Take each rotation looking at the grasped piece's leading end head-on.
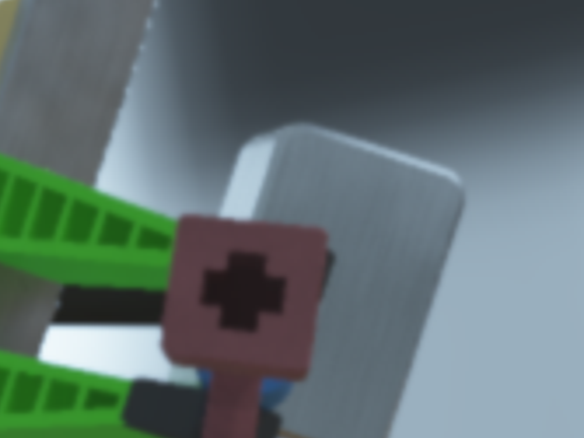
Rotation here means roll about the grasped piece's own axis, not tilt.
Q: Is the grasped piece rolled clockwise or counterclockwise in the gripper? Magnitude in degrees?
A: 9.7° counterclockwise
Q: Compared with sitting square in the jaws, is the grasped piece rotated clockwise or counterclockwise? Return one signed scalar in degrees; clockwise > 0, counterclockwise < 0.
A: -9.7
